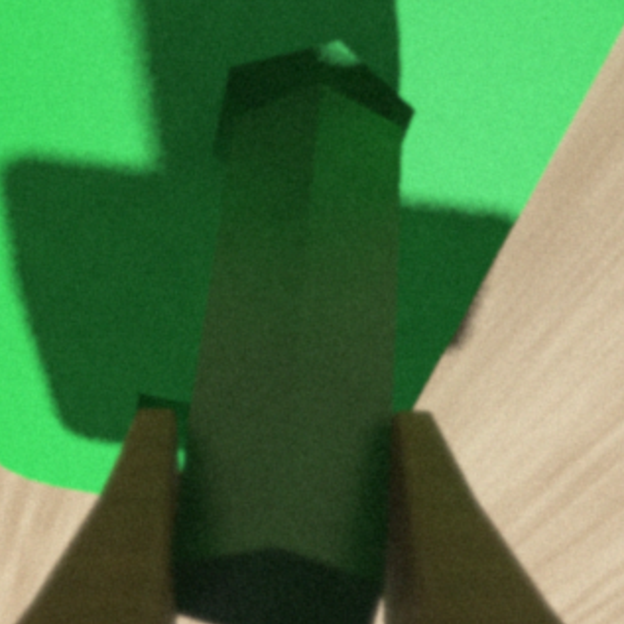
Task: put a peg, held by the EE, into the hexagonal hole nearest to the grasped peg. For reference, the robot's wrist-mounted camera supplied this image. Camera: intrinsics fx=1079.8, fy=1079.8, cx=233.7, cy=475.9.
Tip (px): (315, 159)
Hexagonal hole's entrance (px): (310, 132)
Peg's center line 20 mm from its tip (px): (295, 371)
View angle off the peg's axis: 43°
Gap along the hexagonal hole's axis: 3 mm
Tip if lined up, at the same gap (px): (307, 158)
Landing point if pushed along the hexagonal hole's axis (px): (318, 133)

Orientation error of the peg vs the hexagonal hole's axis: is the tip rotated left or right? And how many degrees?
0°

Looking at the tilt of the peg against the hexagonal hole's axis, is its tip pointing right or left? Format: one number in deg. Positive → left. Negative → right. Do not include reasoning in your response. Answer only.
0

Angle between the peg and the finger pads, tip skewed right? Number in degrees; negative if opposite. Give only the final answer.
5

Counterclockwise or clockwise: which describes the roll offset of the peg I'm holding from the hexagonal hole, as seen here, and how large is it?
Counterclockwise, 10°.

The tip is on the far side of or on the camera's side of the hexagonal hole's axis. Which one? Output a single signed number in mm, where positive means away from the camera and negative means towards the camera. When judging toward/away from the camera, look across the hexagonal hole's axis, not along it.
0

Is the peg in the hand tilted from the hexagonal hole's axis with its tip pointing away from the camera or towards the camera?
Towards

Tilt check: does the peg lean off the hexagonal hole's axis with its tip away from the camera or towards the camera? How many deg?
Towards, 3°
